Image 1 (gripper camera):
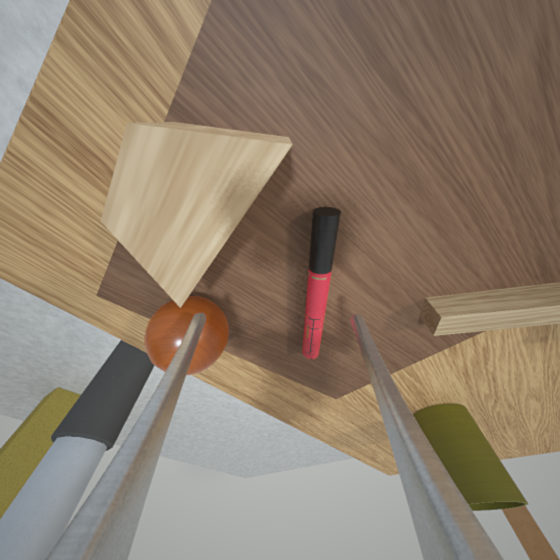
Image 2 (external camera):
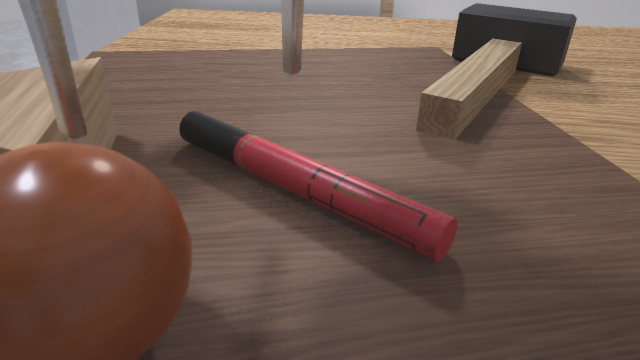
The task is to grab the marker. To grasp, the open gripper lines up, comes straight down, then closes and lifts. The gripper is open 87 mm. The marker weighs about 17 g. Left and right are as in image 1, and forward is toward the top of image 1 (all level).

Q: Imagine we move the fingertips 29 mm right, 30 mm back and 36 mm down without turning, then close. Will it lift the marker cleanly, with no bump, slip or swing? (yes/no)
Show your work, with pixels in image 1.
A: Open fingertips: (261, 309) and (367, 310)
Their height above the table: 8 mm
Way in: clear.
The fingers overlap it by 8 mm from their tips.
Width at the pads: 15 mm
Once gripped, the pads press on it head-on.
Weight: about 17 g
Center of mass: (316, 299), 12 mm horizontally from the middle of where it's gripped
The pads can hold that.
Answer: yes

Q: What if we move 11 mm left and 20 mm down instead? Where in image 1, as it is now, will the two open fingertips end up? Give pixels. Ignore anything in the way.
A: (198, 294) and (327, 295)

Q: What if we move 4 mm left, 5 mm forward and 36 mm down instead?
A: (212, 274) and (333, 276)

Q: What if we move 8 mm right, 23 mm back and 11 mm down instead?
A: (228, 327) and (352, 328)
